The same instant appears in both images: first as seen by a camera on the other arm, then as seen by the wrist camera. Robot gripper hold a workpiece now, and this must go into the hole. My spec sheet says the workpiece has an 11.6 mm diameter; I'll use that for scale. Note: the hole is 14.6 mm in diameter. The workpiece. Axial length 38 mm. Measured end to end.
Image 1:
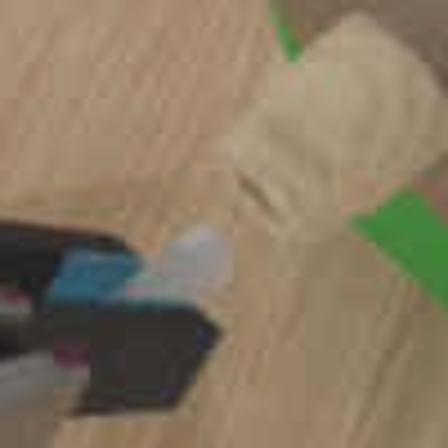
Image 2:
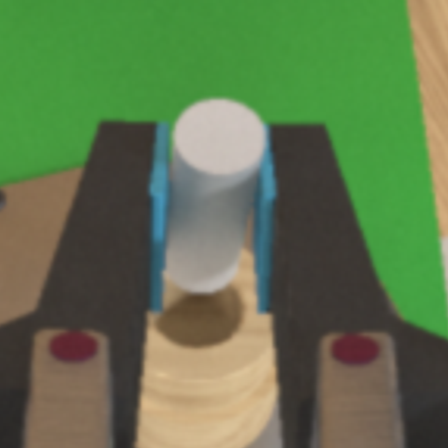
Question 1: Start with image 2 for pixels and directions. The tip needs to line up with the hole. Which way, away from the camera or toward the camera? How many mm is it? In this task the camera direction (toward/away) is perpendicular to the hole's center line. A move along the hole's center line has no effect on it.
toward, 2.9 mm
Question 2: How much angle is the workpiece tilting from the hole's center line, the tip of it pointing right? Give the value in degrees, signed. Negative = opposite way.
-2
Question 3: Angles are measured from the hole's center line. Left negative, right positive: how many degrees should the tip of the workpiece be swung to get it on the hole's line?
2°
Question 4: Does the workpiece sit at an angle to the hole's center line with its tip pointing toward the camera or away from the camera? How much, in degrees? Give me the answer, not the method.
away, 3 degrees
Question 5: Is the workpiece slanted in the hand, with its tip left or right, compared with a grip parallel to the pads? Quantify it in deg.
left, 3 degrees
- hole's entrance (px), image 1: (259, 201)
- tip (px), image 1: (218, 247)
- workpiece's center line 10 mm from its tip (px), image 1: (177, 280)
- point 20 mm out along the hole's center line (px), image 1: (179, 272)
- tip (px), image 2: (200, 260)
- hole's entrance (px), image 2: (196, 306)
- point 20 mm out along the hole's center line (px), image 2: (201, 248)
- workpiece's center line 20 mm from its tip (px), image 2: (210, 200)
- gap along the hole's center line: 11.0 mm
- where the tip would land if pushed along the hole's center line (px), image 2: (198, 291)
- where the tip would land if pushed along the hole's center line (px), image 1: (261, 208)
